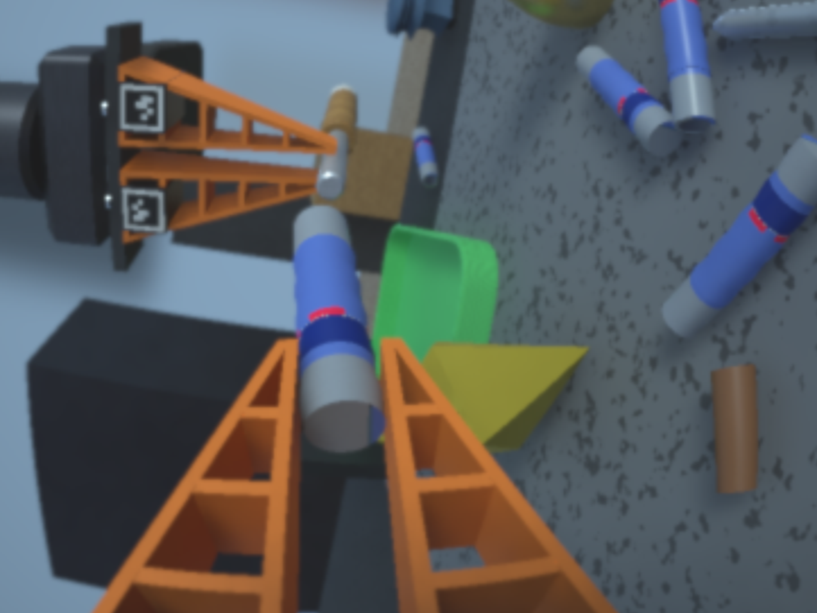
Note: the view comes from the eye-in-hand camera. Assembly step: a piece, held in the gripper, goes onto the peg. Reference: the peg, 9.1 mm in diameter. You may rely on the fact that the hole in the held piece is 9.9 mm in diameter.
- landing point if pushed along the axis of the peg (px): (328, 178)

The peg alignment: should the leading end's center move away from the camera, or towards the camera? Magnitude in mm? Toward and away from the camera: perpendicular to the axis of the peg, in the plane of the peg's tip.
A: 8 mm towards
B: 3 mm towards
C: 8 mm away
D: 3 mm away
D

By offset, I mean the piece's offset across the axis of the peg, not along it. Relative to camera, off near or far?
Near
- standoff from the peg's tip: 39 mm
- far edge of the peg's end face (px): (328, 198)

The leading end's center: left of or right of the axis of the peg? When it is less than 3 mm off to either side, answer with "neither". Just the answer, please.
neither

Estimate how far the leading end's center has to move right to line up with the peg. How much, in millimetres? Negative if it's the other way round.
1
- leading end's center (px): (320, 228)
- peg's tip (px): (330, 187)

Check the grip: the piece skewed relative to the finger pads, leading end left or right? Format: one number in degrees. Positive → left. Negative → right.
4
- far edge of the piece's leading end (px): (316, 251)
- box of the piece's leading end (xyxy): [293, 204, 346, 251]

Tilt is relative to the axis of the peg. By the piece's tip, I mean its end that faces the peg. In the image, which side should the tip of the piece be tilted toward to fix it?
Right

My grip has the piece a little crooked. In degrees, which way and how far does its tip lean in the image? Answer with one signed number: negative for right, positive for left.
8°
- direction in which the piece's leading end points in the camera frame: [-0.14, -0.43, 0.89]

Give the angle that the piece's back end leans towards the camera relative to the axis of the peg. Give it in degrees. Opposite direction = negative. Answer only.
-5
